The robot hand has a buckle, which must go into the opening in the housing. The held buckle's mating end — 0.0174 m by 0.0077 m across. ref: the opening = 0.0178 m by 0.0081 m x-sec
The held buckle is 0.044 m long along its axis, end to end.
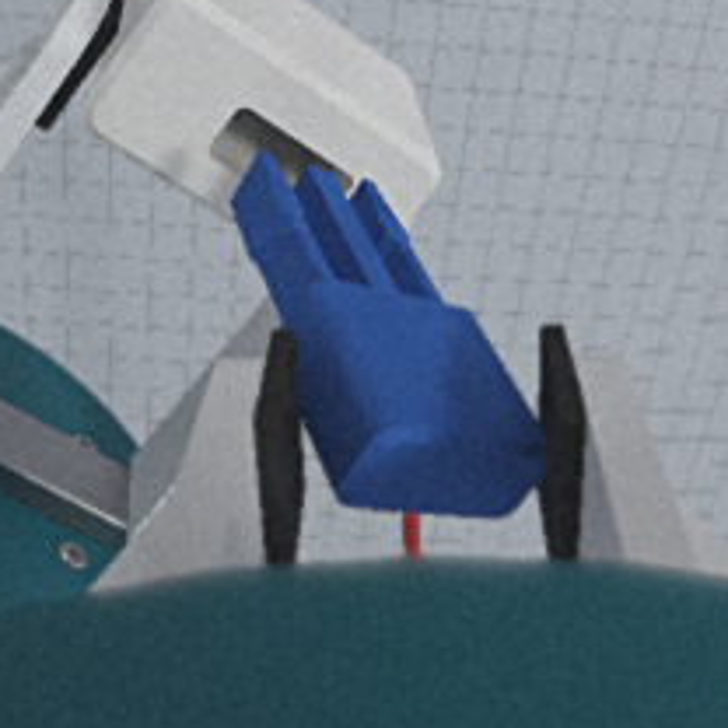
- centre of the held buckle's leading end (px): (302, 192)
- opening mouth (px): (281, 166)
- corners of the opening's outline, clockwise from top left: (242, 103), (358, 180), (318, 227), (203, 153)
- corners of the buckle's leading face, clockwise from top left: (259, 149), (374, 181), (342, 231), (228, 203)
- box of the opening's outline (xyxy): [203, 103, 358, 227]
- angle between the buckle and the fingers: 28.3 degrees
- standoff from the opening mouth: 12.9 mm
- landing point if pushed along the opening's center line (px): (296, 144)
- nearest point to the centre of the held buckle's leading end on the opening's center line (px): (286, 215)
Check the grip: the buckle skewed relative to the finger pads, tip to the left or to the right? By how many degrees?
21.0 degrees left
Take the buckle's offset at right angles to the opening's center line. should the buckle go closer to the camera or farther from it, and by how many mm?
farther from the camera, 2.8 mm
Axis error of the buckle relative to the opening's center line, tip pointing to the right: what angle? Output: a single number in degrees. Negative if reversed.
-13.2
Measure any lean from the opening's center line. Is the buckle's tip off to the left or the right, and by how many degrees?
The left, 13.2°
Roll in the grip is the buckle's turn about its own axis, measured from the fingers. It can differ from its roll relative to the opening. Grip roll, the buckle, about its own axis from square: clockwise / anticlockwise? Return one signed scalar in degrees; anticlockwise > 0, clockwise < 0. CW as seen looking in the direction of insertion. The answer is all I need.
-33.5
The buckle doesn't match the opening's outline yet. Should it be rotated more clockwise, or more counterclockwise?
It should be rotated more clockwise.
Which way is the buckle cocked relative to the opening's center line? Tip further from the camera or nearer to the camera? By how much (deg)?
13.0 degrees nearer
